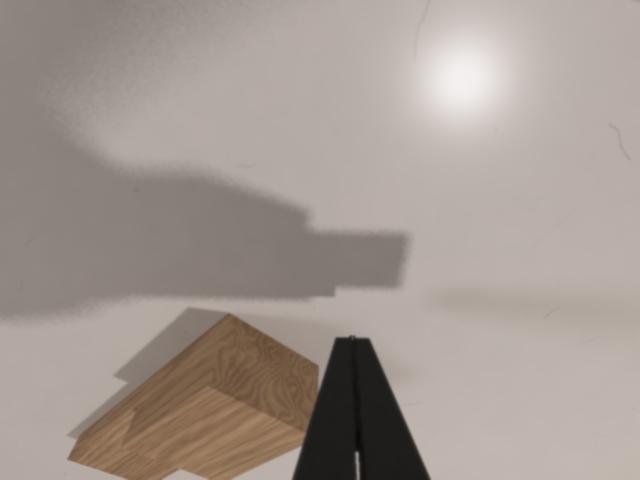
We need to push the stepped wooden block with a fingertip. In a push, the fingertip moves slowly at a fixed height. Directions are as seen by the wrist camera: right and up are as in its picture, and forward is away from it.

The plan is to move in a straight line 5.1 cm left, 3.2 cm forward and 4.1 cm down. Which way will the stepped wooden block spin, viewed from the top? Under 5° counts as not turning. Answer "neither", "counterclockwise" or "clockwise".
neither

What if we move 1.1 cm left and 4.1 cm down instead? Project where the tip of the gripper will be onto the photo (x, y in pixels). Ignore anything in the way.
(320, 463)
